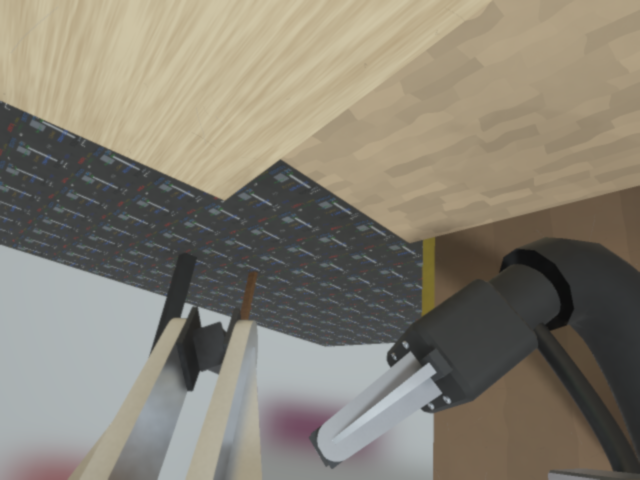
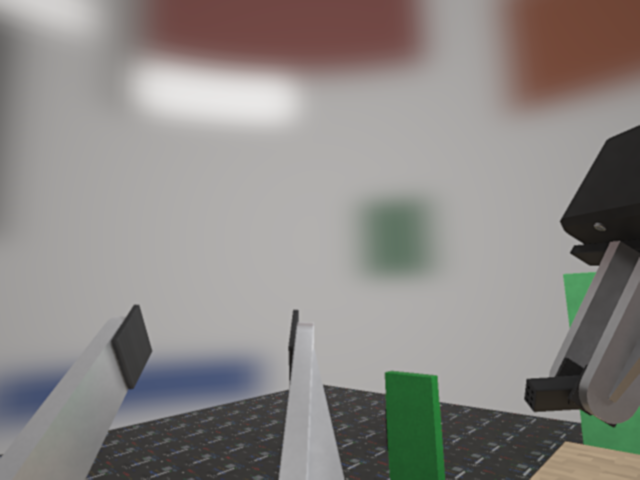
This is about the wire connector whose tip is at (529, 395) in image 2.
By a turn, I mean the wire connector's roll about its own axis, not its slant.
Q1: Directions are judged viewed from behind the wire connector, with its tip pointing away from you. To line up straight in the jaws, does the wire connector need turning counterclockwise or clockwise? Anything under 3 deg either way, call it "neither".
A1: Clockwise
